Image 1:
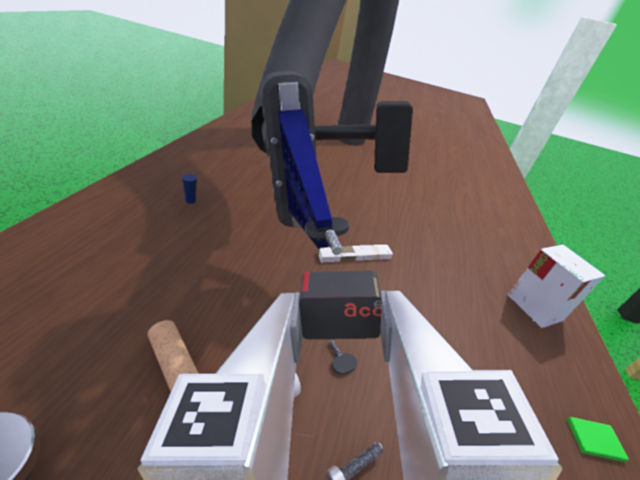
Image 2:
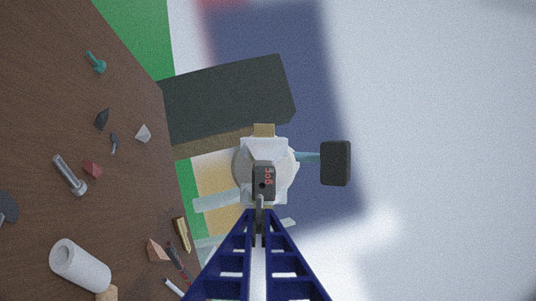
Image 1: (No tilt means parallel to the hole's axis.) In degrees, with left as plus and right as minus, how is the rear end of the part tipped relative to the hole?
+12°
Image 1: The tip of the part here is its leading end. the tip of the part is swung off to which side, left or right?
right
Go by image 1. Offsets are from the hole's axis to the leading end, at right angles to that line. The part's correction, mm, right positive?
1 mm
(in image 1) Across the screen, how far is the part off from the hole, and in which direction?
1 mm to the left
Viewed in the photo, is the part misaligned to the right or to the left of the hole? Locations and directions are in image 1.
Left
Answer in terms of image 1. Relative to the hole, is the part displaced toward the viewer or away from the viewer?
Away from the viewer
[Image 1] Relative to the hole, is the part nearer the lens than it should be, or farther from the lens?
Farther
